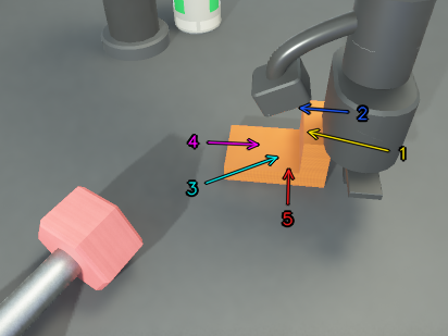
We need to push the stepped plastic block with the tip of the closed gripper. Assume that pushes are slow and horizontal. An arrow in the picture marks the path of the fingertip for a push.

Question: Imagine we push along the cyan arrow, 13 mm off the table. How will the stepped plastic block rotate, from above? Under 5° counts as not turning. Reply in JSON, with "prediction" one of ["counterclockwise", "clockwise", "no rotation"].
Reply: {"prediction": "clockwise"}
